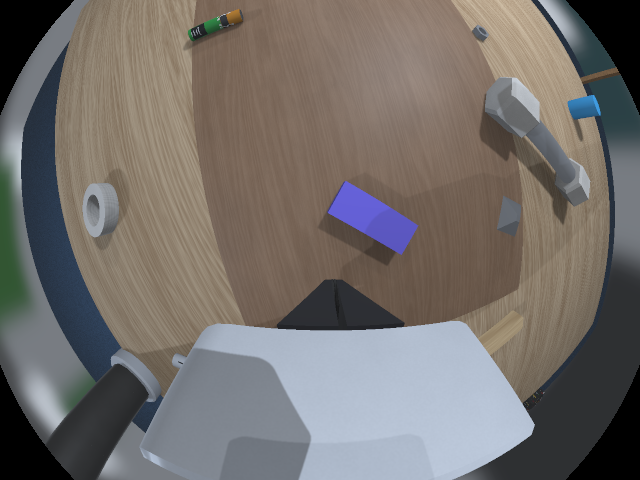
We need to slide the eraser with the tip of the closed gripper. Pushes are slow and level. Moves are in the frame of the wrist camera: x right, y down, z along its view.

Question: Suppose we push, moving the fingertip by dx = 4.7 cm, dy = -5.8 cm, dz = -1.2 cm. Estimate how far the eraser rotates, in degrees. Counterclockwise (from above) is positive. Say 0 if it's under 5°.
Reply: 51
